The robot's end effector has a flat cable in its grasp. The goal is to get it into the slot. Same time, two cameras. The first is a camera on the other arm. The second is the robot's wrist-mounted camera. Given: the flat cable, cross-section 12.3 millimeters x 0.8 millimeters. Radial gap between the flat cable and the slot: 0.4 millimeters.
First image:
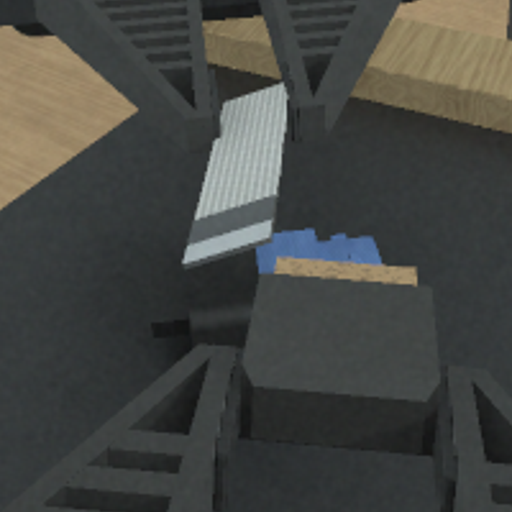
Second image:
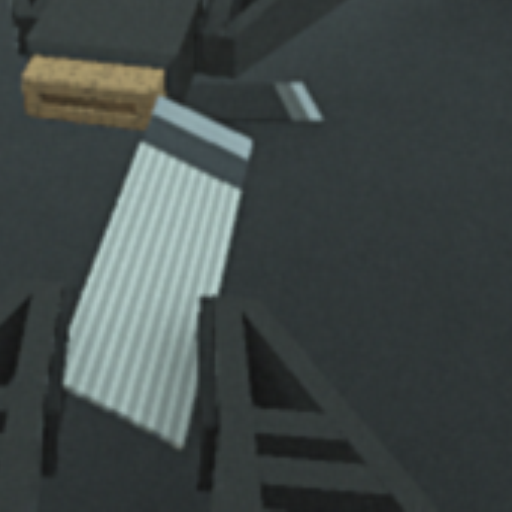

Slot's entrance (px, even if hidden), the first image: (345, 282)
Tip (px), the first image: (227, 253)
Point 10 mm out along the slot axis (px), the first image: (347, 239)
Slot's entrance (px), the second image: (87, 105)
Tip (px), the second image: (204, 120)
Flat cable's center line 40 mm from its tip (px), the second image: (131, 362)
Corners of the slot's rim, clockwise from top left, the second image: (39, 94), (137, 106), (137, 116), (39, 104)
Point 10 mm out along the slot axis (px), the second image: (63, 154)
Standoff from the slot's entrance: 2 mm
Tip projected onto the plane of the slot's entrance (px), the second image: (207, 110)
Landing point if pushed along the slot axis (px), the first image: (224, 262)

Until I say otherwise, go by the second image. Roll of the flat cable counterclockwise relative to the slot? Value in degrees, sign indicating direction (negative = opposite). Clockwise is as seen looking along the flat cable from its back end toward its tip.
-24

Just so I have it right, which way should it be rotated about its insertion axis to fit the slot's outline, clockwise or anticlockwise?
Anticlockwise

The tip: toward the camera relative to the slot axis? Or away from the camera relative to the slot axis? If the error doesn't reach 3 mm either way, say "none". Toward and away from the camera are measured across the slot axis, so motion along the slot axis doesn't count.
Toward

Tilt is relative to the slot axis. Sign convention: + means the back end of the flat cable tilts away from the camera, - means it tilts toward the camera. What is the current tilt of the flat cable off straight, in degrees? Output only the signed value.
-4

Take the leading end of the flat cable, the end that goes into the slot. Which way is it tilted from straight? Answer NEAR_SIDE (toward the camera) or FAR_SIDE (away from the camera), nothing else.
FAR_SIDE

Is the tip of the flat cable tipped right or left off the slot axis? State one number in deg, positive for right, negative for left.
-1

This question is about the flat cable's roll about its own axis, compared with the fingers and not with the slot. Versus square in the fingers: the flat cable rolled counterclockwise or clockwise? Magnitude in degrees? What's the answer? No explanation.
Clockwise, 19 degrees

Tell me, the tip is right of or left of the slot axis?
Right
